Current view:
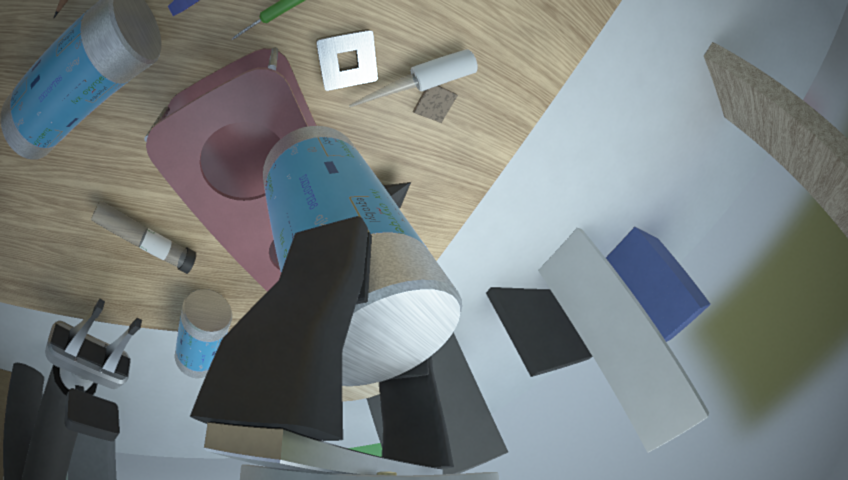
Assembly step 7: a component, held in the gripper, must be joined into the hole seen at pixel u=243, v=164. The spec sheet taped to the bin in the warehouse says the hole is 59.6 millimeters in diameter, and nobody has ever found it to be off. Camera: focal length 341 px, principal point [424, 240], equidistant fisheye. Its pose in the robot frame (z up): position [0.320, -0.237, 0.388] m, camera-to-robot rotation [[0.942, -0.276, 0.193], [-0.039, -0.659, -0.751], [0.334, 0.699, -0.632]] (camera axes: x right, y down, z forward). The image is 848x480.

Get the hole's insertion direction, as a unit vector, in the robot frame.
[0.00, 0.00, -1.00]
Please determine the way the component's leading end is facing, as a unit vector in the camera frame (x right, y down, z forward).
[-0.45, -0.62, 0.64]
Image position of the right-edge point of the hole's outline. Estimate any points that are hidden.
[288, 162]
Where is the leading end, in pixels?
[311, 170]
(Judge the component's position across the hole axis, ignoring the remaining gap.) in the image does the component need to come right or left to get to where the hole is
left
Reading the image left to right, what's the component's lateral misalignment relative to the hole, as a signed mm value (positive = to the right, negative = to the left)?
+42.4 mm
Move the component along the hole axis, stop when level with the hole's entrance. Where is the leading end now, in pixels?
[308, 150]
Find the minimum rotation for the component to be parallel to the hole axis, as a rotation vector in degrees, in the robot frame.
[3, -7, 0]
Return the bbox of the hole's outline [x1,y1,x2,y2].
[199, 122, 288, 200]
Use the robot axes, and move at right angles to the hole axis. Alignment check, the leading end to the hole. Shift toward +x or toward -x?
-x
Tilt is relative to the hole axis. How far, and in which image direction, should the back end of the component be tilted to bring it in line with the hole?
6° to the left
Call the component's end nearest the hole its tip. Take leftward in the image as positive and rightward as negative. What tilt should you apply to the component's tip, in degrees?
-6°
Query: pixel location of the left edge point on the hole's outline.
[200, 166]
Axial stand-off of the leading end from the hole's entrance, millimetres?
24.3 mm
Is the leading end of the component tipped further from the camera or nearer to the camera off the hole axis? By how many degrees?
5 deg further
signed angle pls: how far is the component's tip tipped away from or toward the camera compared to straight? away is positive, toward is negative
+5°
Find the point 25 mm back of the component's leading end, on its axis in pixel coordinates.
[320, 192]
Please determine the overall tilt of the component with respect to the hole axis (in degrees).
8
